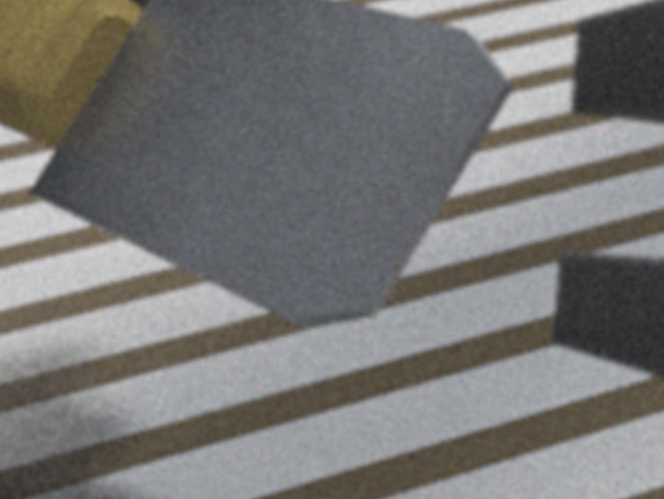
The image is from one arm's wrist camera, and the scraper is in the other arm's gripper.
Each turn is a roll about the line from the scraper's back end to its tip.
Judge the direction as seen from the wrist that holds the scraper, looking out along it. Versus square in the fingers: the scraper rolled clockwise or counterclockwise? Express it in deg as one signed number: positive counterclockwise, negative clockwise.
-18
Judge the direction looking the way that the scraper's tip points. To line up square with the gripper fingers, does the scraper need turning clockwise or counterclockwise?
counterclockwise
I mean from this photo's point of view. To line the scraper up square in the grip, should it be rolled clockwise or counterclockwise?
clockwise
